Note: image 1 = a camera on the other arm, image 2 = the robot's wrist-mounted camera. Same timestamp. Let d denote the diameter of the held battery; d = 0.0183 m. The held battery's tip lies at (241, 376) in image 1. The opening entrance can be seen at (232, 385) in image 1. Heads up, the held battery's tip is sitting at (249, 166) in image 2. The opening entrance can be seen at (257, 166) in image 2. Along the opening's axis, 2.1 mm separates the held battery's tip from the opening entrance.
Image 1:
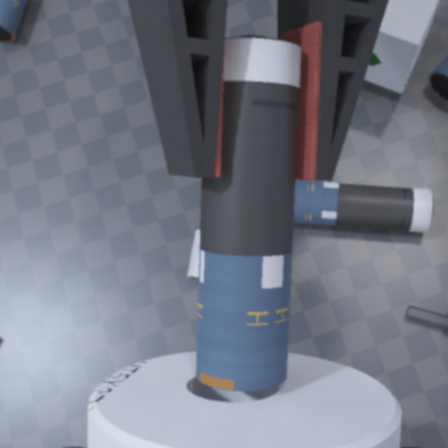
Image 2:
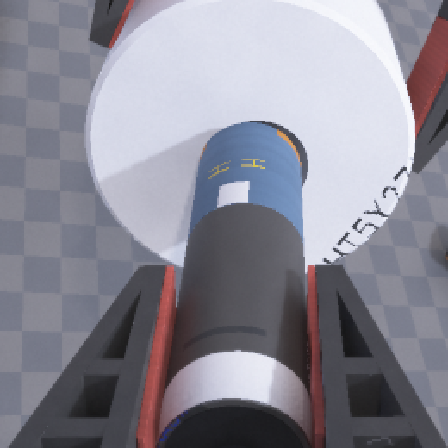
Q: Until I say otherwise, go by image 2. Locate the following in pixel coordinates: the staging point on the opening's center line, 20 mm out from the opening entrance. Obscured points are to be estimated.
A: (254, 230)
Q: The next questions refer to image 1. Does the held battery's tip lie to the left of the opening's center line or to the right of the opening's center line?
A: Right
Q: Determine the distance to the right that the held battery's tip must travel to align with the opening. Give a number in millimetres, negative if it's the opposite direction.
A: -1.7
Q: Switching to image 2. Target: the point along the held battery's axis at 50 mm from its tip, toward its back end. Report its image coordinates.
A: (238, 368)
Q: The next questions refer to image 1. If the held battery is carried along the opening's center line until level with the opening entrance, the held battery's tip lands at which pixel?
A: (241, 386)
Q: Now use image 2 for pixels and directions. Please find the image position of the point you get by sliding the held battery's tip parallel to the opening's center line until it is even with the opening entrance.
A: (250, 160)
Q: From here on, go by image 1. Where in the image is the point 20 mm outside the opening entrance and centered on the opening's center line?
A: (236, 287)
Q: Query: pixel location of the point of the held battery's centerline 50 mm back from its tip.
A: (250, 124)
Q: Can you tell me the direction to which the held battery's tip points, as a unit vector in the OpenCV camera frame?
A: [-0.04, 0.99, 0.10]
